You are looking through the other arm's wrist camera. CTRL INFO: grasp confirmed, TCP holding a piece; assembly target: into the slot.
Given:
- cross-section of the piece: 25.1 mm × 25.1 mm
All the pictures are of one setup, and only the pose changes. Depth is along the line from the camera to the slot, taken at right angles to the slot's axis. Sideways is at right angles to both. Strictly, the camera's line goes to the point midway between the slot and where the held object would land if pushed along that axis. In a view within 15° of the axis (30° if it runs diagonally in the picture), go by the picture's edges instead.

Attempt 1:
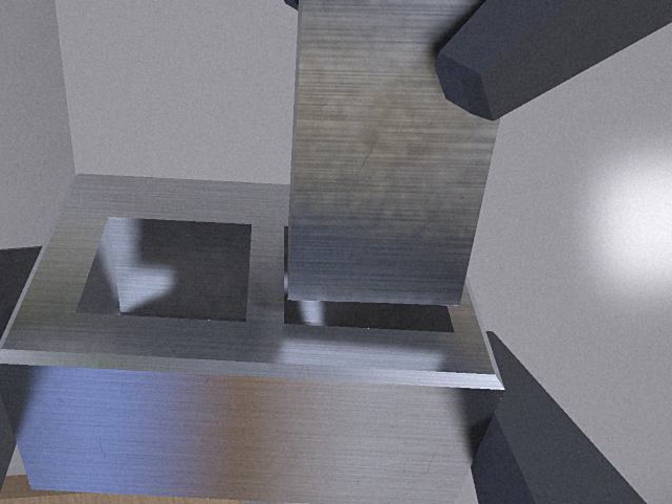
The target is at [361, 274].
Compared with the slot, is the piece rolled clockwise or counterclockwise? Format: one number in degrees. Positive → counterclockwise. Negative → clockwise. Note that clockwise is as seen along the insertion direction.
-1.0
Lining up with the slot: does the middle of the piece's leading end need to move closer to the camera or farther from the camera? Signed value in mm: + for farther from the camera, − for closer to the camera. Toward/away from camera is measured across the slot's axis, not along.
0
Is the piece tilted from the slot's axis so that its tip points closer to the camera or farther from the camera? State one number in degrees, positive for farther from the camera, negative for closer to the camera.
-8.6
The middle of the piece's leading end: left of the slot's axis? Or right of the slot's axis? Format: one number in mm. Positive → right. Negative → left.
0
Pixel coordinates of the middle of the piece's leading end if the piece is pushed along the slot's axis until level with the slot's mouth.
[362, 274]

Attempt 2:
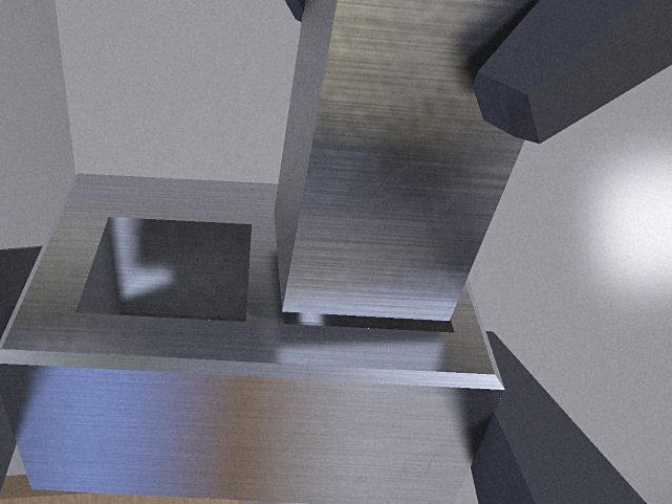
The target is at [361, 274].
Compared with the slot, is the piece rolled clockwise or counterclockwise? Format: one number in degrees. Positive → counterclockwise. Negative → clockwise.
+3.4
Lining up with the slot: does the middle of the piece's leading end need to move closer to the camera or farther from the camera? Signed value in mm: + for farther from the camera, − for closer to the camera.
+1
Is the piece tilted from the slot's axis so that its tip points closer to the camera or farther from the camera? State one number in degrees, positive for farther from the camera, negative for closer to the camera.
+0.1
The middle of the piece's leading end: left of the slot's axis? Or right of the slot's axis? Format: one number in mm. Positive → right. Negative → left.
-1
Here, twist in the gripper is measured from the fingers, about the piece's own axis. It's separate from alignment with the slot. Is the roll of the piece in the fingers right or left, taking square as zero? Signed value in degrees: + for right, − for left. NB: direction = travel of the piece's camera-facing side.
-28.8
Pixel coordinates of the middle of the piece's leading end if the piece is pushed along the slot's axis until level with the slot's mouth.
[352, 278]

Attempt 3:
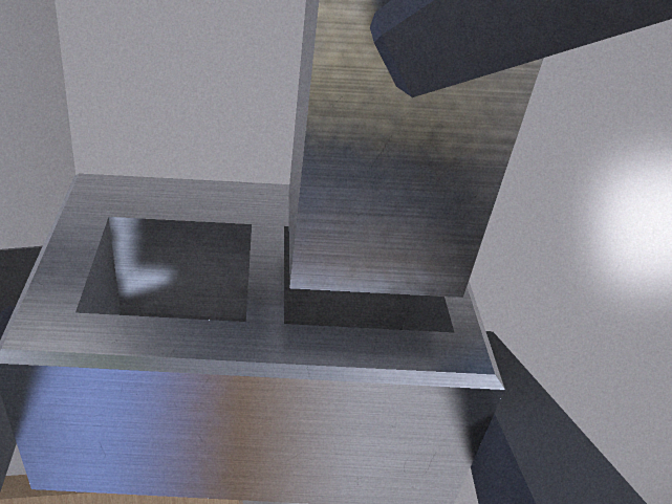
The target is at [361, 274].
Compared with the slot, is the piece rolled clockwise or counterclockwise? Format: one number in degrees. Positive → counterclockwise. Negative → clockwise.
0.0
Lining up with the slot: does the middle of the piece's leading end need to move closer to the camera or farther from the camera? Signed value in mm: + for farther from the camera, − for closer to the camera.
0
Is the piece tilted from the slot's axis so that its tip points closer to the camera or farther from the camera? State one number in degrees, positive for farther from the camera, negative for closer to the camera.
0.0
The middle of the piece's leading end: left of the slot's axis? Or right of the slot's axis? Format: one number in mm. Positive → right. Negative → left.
0
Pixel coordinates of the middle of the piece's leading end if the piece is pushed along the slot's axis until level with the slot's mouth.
[361, 274]

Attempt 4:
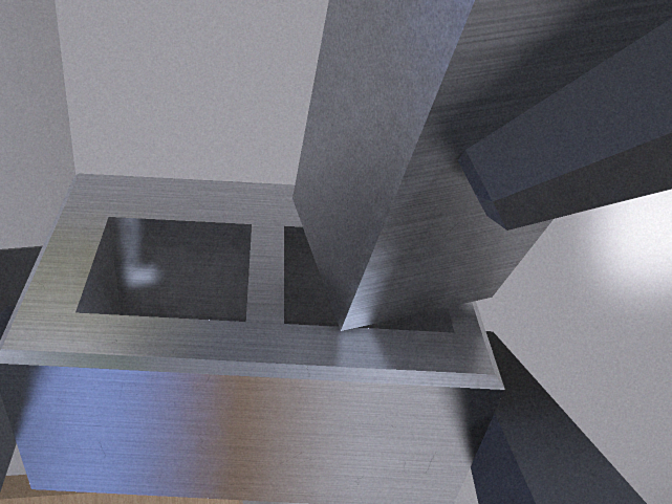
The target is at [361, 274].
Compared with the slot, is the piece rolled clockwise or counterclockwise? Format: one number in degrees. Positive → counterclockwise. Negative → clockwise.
+18.1
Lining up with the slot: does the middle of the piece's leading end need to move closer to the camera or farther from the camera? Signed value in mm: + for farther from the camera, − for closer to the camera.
-2
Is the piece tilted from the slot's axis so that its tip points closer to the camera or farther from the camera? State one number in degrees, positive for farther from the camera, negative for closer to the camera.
+19.4
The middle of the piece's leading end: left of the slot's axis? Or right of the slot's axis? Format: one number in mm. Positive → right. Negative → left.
+3
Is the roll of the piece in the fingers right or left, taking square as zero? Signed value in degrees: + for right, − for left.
0.0
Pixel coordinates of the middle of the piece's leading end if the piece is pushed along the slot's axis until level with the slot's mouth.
[383, 272]

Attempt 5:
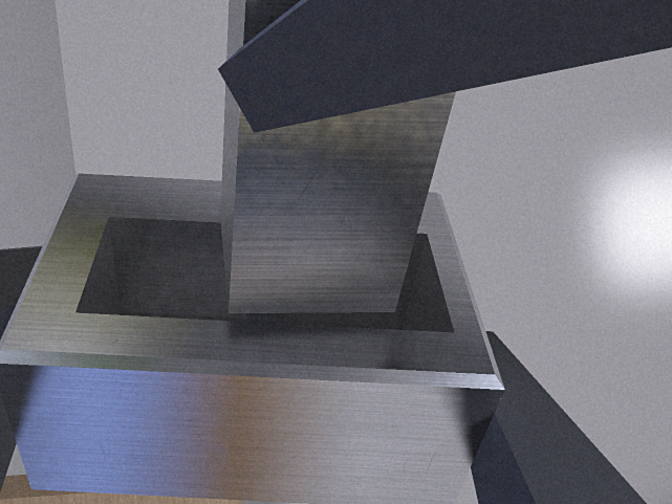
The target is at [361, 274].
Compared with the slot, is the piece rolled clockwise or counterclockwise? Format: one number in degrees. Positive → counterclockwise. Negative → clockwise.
+6.7
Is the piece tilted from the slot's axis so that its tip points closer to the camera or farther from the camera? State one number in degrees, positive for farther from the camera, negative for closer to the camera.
-0.9
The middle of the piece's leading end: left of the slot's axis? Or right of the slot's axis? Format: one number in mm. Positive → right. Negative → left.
-10
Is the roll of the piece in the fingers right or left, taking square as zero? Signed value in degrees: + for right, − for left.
+25.2
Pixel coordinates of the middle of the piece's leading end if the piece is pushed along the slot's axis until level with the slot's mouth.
[299, 272]

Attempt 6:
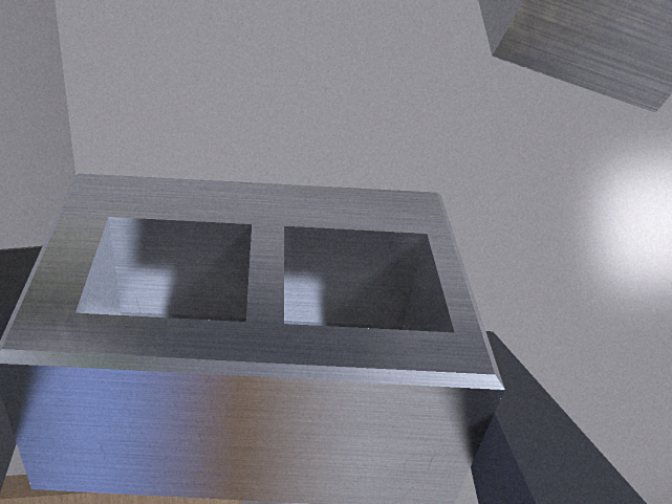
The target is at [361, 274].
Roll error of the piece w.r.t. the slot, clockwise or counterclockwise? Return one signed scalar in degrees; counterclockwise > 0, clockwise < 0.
-4.4
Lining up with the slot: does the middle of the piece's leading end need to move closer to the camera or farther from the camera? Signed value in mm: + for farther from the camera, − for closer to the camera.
-24
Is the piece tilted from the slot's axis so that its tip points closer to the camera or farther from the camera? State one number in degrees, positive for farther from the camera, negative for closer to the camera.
+2.3
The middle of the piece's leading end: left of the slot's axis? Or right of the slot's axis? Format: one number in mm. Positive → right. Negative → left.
+20
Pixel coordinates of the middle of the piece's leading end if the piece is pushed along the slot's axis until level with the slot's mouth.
[495, 225]
